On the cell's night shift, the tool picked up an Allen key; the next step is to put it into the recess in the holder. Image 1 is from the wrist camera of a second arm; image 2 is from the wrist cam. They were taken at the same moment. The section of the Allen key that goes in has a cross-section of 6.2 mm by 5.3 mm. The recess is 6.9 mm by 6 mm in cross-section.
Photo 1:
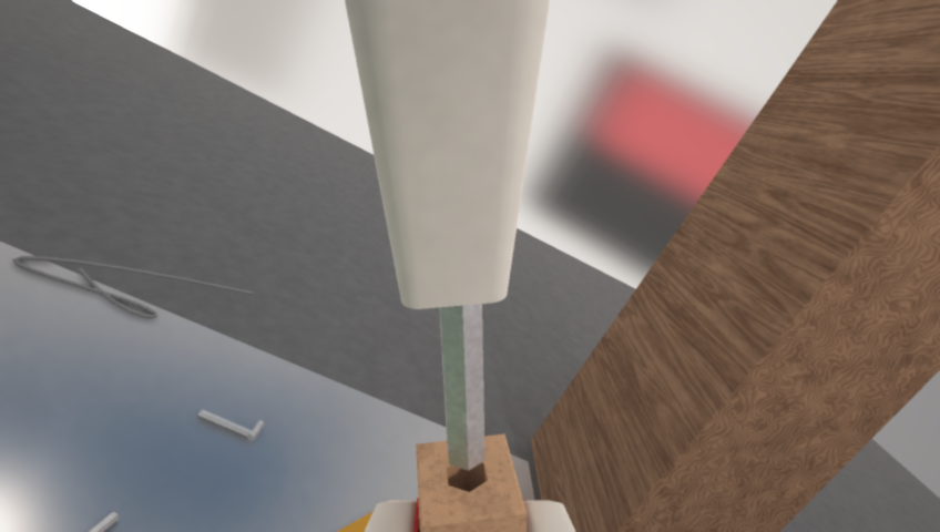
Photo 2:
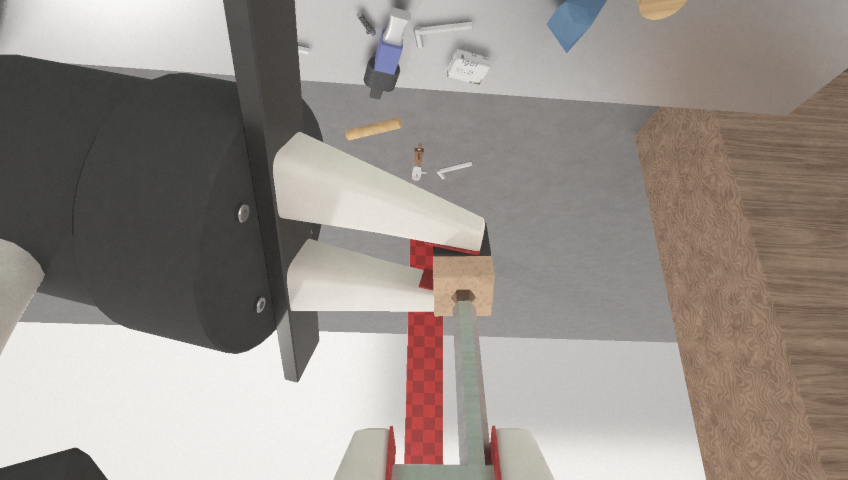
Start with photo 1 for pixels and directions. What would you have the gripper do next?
It's lined up and straight, so guide it straight in.
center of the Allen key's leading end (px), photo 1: [465, 456]
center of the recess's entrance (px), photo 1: [466, 474]
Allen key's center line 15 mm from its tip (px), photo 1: [462, 374]
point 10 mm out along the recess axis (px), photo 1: [464, 423]
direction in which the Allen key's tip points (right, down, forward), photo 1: [0.03, 0.92, 0.40]
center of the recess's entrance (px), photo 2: [463, 297]
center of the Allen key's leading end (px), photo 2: [464, 306]
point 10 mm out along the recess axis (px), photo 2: [465, 325]
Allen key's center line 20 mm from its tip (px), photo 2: [468, 370]
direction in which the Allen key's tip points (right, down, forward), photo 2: [0.02, -0.60, 0.80]
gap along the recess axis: 3.5 mm
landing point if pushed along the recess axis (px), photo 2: [463, 297]
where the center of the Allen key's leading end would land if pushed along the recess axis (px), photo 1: [466, 474]

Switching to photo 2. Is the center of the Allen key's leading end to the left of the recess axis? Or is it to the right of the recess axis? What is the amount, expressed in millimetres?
0.0 mm
